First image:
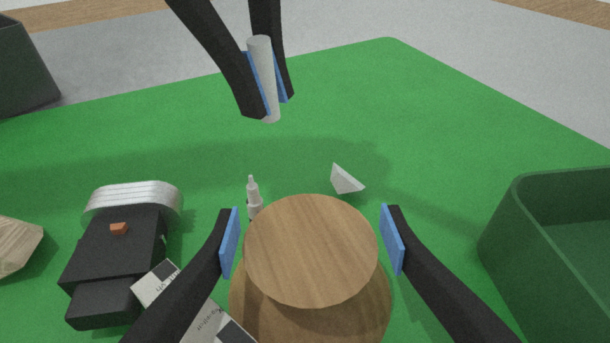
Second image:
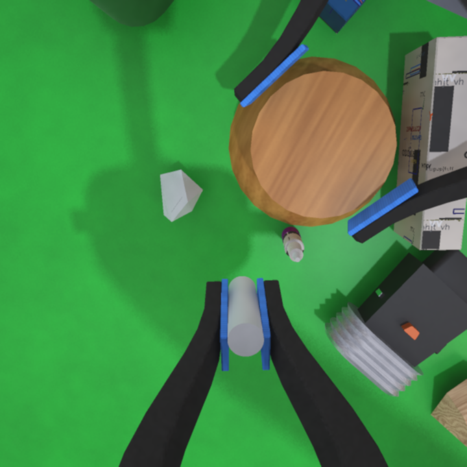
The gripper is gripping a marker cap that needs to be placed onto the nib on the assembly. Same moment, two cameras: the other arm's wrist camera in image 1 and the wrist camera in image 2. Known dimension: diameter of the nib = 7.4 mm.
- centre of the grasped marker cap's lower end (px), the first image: (270, 117)
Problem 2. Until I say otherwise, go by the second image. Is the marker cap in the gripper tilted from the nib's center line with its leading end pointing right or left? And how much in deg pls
4° left
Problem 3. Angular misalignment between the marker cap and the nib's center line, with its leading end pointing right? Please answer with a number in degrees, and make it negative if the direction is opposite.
-4
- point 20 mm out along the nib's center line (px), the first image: (245, 148)
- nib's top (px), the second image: (297, 259)
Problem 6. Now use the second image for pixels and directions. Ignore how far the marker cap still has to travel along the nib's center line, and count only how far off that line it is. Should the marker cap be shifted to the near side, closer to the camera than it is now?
Yes
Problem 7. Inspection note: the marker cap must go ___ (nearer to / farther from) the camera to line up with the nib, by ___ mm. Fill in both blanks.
Nearer to, 4 mm
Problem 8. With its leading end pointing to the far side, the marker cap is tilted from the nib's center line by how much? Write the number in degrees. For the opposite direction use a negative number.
-1
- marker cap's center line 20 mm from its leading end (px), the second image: (243, 308)
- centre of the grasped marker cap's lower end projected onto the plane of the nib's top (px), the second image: (244, 271)
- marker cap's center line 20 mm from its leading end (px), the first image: (265, 86)
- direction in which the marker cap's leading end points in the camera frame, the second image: [0.00, -0.23, 0.97]
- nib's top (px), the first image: (250, 175)
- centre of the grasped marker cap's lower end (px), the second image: (242, 288)
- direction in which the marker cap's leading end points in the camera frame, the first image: [0.06, 0.70, 0.71]
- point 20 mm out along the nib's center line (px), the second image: (301, 273)
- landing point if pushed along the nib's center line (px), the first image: (273, 150)
